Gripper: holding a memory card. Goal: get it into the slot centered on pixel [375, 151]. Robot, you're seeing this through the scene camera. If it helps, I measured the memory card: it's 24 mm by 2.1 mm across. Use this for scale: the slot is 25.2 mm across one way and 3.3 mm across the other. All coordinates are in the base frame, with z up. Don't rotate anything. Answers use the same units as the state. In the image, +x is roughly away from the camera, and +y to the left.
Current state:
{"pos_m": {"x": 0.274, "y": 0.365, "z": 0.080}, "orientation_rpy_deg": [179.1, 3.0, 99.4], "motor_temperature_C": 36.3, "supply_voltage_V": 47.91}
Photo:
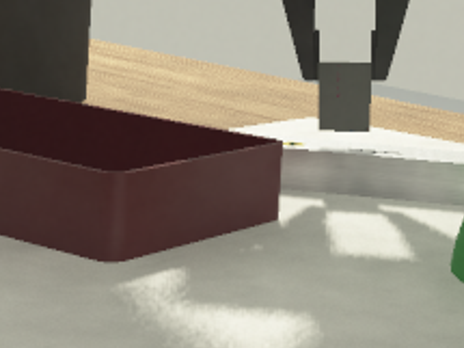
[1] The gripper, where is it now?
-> {"x": 0.274, "y": 0.365, "z": 0.080}
